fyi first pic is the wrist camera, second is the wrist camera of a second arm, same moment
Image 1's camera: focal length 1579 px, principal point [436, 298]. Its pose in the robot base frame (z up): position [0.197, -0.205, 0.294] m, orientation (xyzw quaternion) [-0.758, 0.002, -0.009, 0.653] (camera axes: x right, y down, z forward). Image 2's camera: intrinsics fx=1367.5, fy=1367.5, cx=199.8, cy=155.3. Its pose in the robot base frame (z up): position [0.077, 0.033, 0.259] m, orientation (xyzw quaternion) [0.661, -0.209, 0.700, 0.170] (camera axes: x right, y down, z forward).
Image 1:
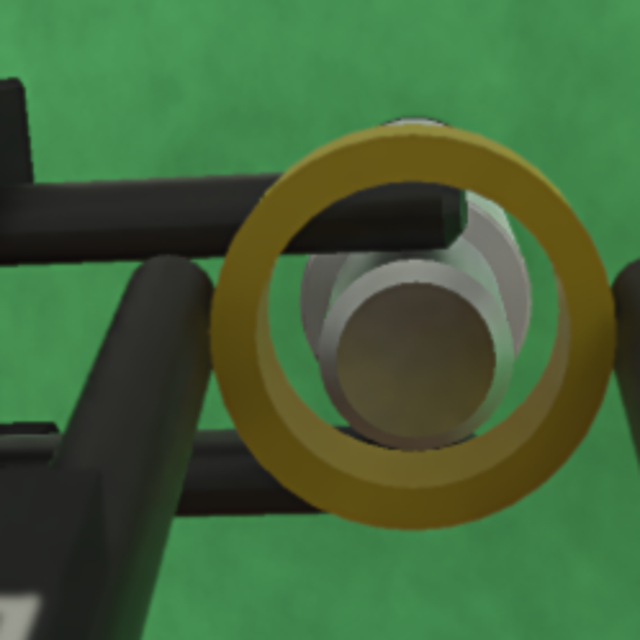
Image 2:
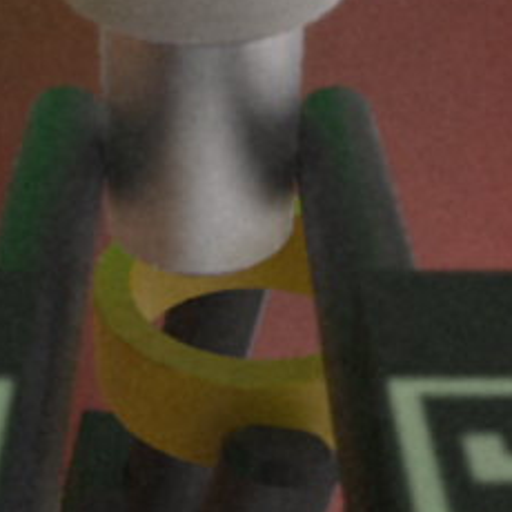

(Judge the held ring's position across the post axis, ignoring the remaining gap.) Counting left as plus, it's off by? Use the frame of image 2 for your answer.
-6 mm
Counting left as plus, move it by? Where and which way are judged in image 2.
6 mm
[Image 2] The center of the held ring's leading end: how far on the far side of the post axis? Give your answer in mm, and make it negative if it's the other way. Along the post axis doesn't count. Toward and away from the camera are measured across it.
0
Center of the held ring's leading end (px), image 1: [413, 311]
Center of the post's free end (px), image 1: [416, 360]
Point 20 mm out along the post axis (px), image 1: [416, 413]
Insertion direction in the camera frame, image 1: [-0.01, -0.19, 0.98]
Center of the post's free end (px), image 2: [199, 233]
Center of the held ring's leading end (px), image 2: [256, 278]
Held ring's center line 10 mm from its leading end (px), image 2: [253, 350]
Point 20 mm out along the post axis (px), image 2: [198, 378]
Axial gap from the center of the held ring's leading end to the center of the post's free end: 6 mm
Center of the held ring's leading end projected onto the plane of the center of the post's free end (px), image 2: [257, 233]
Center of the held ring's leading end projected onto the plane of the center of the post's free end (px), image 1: [413, 299]
